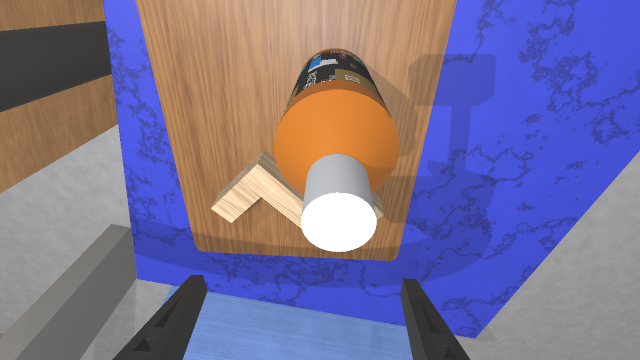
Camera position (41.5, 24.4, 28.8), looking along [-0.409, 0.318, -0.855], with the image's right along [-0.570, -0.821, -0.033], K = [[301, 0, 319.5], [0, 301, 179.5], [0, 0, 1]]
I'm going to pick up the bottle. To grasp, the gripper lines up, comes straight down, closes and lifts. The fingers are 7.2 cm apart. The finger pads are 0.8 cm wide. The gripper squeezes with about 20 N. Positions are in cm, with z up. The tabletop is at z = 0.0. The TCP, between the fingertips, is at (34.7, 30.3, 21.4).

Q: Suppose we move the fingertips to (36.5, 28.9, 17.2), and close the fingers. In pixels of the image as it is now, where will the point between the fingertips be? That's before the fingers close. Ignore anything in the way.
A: (309, 173)

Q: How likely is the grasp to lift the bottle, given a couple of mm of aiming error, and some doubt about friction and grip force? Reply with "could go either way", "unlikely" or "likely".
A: likely
